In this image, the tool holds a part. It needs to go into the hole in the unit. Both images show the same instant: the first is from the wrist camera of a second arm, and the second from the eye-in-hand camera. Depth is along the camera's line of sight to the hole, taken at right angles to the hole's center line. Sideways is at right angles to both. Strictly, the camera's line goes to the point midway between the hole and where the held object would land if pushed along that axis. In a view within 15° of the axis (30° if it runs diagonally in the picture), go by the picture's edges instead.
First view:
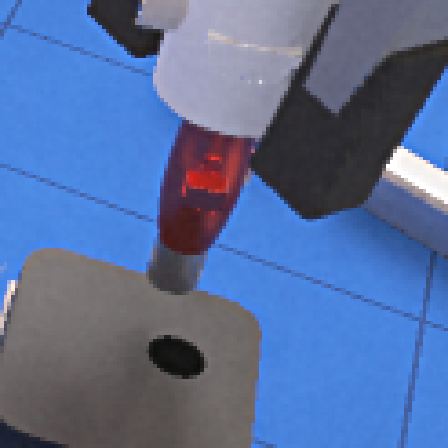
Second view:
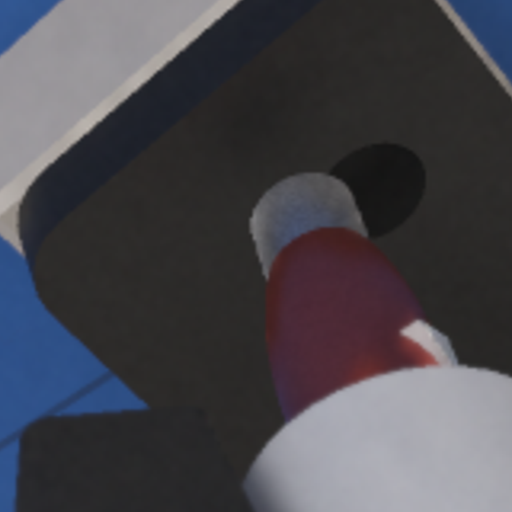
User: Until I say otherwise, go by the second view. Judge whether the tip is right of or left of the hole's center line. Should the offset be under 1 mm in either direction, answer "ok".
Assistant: Left

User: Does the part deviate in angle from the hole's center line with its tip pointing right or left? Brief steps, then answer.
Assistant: Tip at (301, 215)
20 mm back along its center line: (368, 404)
If it were straight, that would be at (395, 386)
The difference has a component of 31.9 px left
At about 18.96 px/mm, that's 31.9 / 18.96 = 1.7 mm
Its tail end leans asin(1.7 / 20) = 5° that way, so its tip points right
So: Right

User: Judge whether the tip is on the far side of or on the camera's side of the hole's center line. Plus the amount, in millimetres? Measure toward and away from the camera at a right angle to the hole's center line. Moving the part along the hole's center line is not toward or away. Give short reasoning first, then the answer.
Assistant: The second view: tip at (301, 215), hole at (371, 192)
The first view: tip at (171, 277), hole at (176, 356)
Let g be the gap along the axis, d the offset away from the second view's camera, and s the offset to the right in the second view
s ≈ -4.3 mm
In the second view it looks -1.2 mm out along the axis: 0.56 g + 0.83 d + 0.02 s = -1.2
In the first view it looks 8.6 mm out along the axis: 0.76 g - 0.65 d + 0.02 s = 8.6
Solving: g = 6.5 mm, d = -5.7 mm
So: Camera's side, 5.7 mm

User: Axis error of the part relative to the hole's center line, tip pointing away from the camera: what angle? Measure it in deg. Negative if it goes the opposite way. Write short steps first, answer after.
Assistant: Tip at (301, 215)
20 mm back along its center line: (368, 404)
If it were straight, that would be at (395, 386)
The difference has a component of 3.6 px away from the camera
At about 13.67 px/mm, that's 3.6 / 13.67 = 0.3 mm
Its tail end leans asin(0.3 / 20) = 1° that way, so its tip points towards the camera
So: -1
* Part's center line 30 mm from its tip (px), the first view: (235, 78)
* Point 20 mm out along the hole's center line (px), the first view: (233, 237)
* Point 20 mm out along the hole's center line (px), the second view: (468, 351)
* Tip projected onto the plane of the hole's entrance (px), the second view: (275, 167)
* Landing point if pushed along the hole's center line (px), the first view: (155, 315)

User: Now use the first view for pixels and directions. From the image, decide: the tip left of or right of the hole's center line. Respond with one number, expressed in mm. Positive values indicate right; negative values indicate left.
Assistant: -4.5

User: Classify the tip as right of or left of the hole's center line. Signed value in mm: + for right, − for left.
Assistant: -4.5

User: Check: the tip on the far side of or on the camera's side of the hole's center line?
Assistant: Far side
